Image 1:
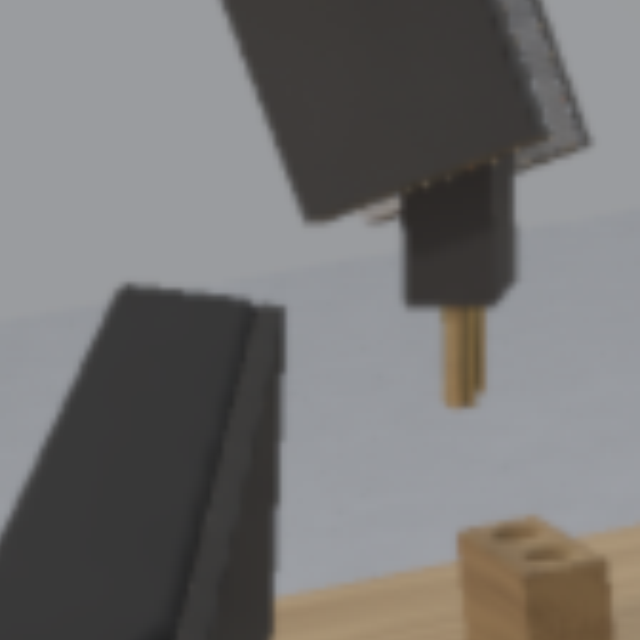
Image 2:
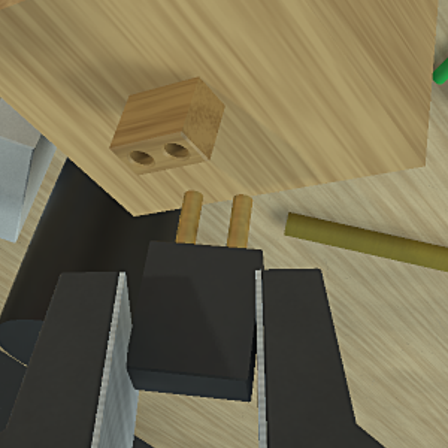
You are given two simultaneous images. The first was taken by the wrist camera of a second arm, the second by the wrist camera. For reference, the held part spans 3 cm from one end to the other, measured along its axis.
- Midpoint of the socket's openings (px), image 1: (530, 542)
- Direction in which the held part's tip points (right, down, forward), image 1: [0.04, 0.99, 0.15]
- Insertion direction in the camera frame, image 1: [0.10, 0.97, 0.23]
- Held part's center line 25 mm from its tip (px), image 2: (194, 351)
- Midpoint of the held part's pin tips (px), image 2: (218, 197)
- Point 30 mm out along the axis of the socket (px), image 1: (504, 242)
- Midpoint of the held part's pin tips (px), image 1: (466, 398)

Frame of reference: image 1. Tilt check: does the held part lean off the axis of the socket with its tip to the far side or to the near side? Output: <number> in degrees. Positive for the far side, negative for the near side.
-4.5

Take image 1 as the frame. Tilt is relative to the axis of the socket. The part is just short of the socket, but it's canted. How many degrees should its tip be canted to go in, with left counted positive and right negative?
-3.0°

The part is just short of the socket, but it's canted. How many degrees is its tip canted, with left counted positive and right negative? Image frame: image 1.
+3.0°
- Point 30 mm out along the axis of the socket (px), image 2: (105, 312)

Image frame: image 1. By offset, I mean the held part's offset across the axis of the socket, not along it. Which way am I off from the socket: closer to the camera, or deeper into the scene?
Deeper into the scene.
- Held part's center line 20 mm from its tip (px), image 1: (459, 203)
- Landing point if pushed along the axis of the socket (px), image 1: (475, 501)
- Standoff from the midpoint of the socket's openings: 10.9 mm
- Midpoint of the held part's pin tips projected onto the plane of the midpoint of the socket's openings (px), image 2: (232, 143)

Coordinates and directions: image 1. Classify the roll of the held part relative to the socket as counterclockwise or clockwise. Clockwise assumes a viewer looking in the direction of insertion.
Clockwise

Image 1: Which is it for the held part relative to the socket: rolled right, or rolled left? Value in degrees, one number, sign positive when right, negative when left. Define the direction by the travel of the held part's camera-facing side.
-29.9
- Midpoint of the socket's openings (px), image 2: (158, 156)
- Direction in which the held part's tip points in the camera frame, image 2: [0.12, -0.76, 0.64]
